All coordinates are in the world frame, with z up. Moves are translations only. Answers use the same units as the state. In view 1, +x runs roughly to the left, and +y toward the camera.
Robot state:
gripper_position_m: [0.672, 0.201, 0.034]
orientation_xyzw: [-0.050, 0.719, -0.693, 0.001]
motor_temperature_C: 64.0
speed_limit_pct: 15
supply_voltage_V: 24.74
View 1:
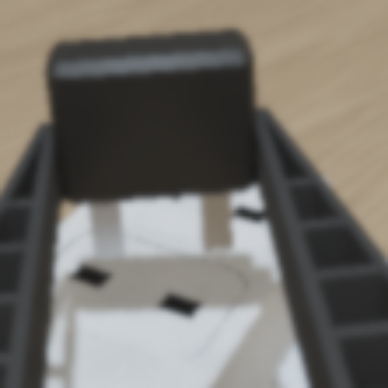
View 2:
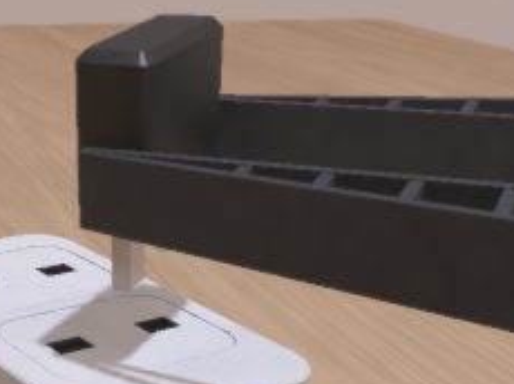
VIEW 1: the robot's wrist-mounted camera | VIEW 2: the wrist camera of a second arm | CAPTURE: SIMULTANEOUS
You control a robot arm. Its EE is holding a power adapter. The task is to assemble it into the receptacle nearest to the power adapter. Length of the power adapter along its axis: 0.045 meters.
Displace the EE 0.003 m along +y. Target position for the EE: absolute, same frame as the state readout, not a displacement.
[0.672, 0.204, 0.034]
